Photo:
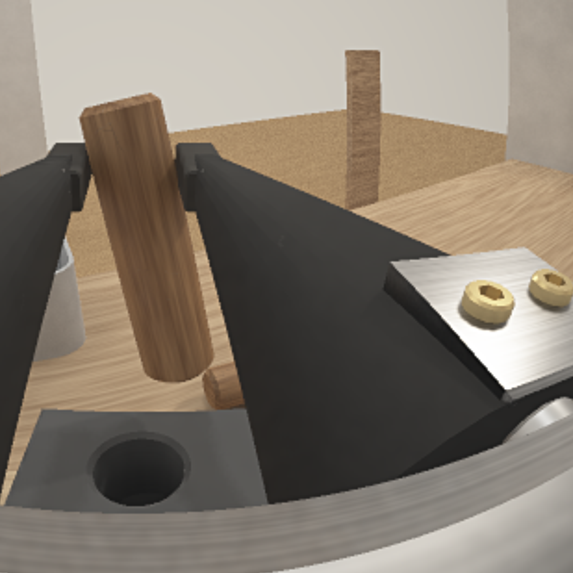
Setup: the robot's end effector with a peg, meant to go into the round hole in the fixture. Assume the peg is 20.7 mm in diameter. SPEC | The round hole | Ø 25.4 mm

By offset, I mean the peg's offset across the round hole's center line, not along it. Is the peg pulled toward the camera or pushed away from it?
pushed

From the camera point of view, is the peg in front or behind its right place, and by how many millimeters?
Behind, 22 mm

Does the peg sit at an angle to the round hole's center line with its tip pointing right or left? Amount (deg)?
8 degrees right

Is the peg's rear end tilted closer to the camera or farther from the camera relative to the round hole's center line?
farther
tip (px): [179, 365]
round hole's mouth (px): [138, 467]
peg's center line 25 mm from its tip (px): [162, 290]
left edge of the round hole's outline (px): [92, 469]
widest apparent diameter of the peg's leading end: 58 px
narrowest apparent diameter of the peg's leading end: 31 px
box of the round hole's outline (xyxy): [92, 435, 184, 503]
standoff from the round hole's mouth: 18 mm
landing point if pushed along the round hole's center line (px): [182, 410]
